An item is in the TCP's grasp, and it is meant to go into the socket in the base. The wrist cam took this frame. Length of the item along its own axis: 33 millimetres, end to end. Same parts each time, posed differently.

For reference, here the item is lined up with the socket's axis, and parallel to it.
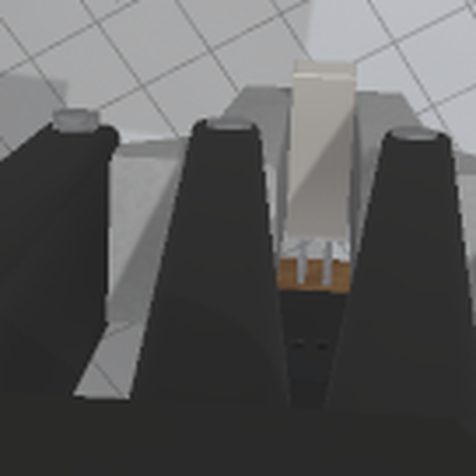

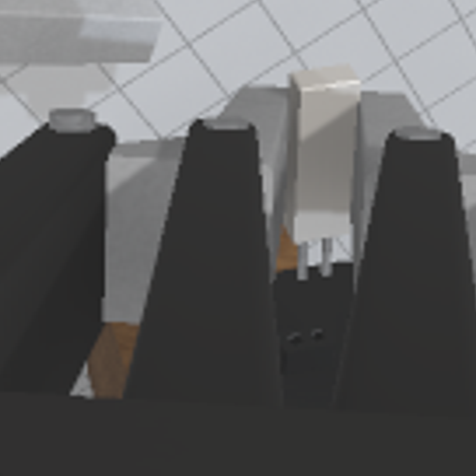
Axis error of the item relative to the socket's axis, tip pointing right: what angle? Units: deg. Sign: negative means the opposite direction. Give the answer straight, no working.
2

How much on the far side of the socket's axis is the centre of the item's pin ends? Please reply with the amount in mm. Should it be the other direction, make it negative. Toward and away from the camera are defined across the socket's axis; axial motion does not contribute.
0

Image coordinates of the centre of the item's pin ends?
(313, 275)

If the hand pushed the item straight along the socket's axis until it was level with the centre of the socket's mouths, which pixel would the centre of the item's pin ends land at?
(306, 337)

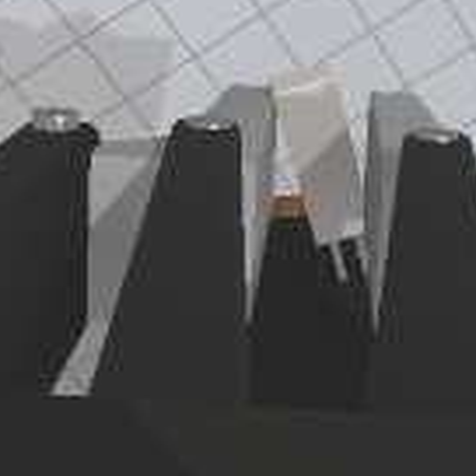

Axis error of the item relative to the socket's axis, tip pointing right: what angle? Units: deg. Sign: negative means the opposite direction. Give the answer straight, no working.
15

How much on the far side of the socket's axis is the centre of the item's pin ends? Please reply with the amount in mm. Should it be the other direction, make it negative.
-4

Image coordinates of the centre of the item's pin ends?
(355, 274)

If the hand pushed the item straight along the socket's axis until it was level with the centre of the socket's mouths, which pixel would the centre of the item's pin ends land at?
(355, 279)

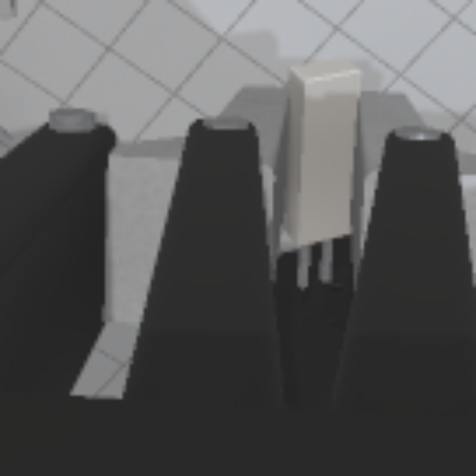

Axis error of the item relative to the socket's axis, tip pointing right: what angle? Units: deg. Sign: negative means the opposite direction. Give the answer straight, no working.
-21

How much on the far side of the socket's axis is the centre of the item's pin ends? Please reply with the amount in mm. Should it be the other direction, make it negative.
-1

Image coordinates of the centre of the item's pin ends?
(314, 282)

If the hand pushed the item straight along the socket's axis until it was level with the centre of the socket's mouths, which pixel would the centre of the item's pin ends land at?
(321, 300)

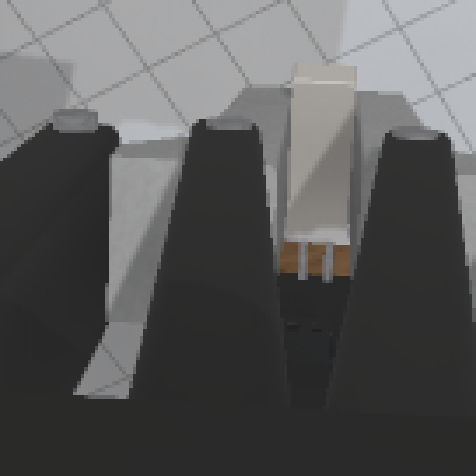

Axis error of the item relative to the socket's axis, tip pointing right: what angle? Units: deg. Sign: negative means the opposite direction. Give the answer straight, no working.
0

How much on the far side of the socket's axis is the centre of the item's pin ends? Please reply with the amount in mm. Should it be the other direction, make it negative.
0

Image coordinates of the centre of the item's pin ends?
(314, 278)

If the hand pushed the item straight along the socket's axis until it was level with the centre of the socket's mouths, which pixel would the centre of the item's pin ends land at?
(311, 328)

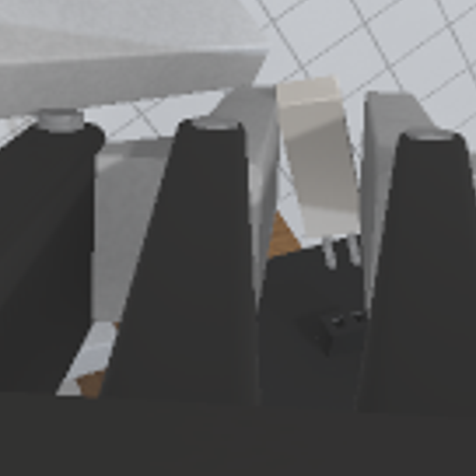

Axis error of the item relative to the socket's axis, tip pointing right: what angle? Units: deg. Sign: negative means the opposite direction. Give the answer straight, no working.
16

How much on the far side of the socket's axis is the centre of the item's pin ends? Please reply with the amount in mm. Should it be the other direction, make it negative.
-2

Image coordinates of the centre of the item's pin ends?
(344, 263)

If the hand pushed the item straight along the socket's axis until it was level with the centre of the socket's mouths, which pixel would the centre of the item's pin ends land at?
(330, 325)

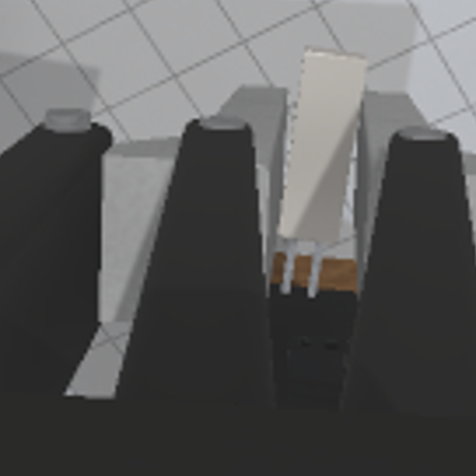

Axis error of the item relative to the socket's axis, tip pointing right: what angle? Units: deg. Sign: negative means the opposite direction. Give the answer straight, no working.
-6

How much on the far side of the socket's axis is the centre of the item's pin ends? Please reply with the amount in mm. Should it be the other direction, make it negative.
-1

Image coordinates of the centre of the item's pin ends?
(298, 293)

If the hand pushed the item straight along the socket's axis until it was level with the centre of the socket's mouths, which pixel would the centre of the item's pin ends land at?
(295, 345)

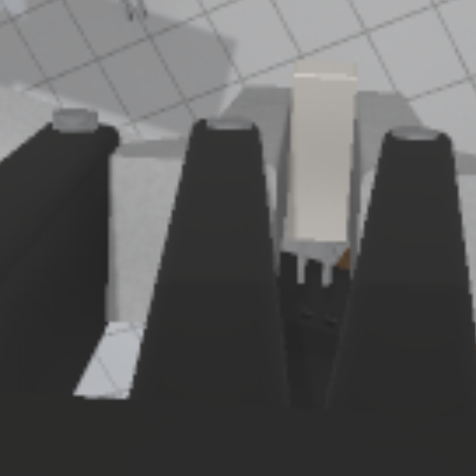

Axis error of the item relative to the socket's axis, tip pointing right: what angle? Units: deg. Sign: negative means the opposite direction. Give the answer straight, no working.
0

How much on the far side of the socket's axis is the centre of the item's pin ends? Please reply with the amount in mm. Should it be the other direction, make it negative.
-2

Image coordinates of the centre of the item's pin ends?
(313, 282)

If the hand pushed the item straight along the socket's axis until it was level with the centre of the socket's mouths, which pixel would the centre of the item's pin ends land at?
(310, 327)
